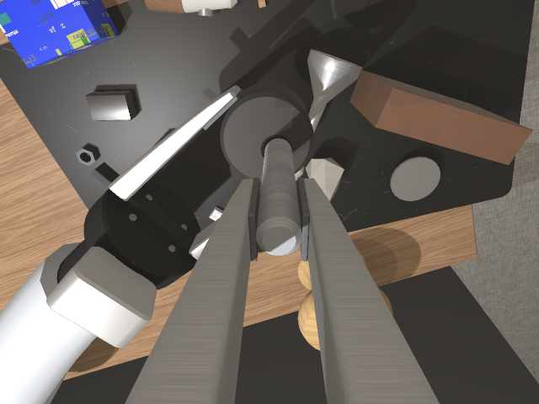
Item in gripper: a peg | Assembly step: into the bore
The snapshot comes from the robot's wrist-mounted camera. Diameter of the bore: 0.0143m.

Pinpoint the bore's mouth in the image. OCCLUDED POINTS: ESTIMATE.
[276, 149]

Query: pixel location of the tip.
[278, 150]

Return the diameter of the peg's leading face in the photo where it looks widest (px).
19

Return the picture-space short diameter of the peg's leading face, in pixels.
18

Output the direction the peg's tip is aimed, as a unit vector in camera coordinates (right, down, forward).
[0.02, -0.47, 0.88]

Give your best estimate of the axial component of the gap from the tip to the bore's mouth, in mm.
3.4

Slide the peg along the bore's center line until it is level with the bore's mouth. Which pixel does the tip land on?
[278, 148]

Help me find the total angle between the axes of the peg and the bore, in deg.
0
